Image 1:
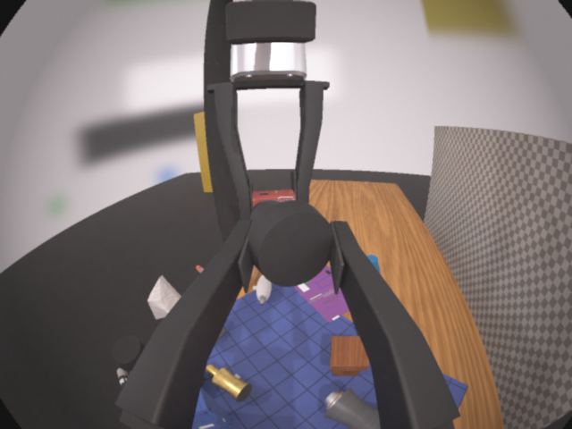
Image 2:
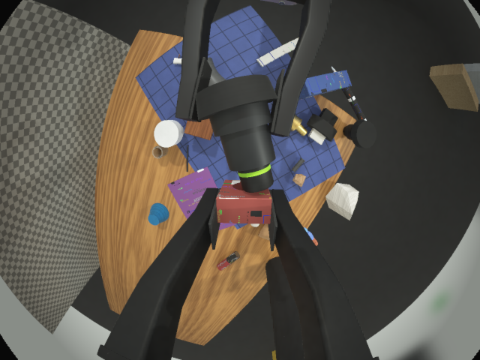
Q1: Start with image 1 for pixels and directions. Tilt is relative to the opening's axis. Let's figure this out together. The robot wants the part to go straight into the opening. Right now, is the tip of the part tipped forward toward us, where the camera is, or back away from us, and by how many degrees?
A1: Back away from us, 4 degrees.
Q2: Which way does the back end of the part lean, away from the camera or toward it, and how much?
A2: Toward the camera, 4 degrees.
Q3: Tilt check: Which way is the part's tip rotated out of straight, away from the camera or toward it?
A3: The tip is rotated 4° away from the camera.
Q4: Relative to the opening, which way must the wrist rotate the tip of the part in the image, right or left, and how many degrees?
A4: Right, 16 degrees
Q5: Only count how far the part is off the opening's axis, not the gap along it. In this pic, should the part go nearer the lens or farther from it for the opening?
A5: Farther
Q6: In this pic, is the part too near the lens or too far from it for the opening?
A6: Too near
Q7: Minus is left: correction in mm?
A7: 7 mm
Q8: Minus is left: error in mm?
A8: -7 mm
